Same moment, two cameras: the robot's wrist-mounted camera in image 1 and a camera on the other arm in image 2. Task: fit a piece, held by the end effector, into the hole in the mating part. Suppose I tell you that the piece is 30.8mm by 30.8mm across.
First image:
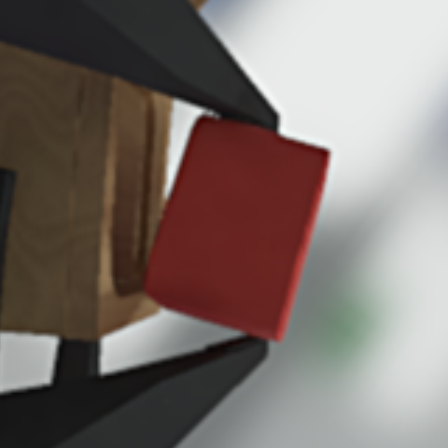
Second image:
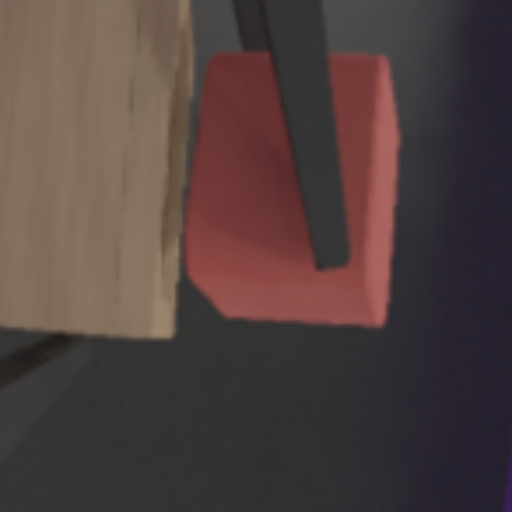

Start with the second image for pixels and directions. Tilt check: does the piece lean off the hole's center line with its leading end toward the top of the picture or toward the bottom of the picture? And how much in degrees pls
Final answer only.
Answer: Down, 1.5°

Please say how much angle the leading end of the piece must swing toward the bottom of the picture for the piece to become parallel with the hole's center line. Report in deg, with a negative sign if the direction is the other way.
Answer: -1.5
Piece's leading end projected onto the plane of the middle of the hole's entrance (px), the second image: (172, 185)
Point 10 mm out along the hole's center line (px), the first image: (199, 186)
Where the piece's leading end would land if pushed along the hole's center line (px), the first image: (142, 213)
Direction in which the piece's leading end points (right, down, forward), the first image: [-0.95, -0.27, -0.12]
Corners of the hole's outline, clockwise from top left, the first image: (127, 66), (166, 99), (154, 278), (111, 287)
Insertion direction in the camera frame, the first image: [-0.99, -0.06, -0.13]
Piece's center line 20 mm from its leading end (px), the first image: (291, 247)
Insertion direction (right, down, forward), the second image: [-1.00, -0.07, -0.06]
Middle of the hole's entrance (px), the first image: (141, 182)
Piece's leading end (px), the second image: (219, 189)
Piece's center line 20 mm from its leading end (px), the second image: (366, 195)

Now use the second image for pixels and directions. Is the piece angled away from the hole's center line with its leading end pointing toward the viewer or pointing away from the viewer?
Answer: Away

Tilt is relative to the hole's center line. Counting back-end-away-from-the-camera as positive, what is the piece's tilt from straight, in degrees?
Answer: -12.4 degrees
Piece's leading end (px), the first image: (178, 215)

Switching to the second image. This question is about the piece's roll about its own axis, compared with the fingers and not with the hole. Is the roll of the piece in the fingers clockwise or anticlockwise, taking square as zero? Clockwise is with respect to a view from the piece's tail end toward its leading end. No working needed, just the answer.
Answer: Clockwise

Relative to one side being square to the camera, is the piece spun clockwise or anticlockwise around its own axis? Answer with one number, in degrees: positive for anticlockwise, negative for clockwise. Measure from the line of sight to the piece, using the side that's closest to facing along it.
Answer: -18.4

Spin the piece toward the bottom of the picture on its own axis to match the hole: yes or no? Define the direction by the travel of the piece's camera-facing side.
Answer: Yes

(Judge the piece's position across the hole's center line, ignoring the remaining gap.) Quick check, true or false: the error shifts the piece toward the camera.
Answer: True

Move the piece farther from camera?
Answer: Yes
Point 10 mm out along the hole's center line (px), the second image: (247, 175)
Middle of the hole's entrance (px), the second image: (176, 170)
